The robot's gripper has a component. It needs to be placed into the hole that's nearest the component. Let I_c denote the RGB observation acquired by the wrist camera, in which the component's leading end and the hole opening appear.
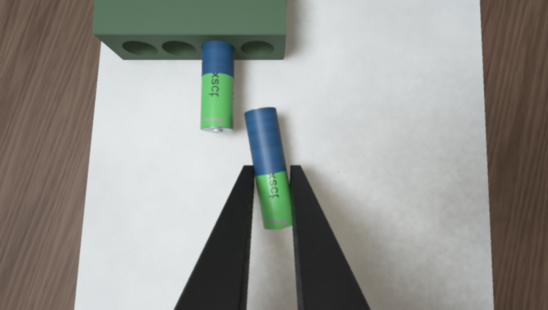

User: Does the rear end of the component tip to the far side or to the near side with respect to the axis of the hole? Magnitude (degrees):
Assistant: Far side, 4 deg
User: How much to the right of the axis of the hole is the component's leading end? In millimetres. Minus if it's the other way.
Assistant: 1.6
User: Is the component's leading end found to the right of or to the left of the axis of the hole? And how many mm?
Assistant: Right, 1.6 mm
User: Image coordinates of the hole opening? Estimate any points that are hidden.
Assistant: (257, 48)
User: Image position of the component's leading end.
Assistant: (260, 110)
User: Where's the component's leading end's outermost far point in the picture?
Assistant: (259, 113)
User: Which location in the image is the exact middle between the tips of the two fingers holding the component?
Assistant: (272, 173)
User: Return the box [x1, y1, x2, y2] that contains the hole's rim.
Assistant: [240, 40, 274, 56]
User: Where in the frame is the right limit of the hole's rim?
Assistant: (274, 49)
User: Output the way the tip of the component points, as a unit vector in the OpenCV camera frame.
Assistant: [-0.17, -0.99, 0.03]
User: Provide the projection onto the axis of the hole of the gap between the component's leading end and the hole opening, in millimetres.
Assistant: 36.2 mm
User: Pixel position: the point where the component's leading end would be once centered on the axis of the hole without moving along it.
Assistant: (257, 110)
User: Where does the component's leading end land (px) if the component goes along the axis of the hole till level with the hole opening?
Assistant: (260, 48)
